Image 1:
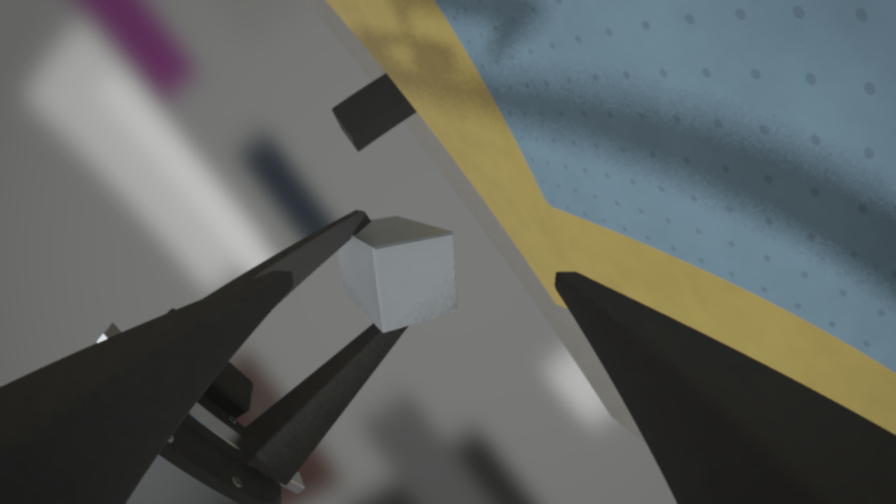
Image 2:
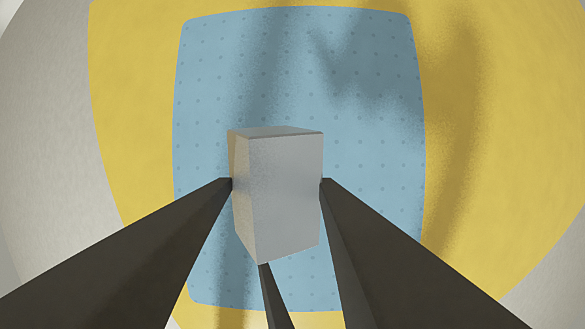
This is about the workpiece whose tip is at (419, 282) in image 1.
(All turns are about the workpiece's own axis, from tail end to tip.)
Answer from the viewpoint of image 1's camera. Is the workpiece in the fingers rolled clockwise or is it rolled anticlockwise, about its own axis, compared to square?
Clockwise
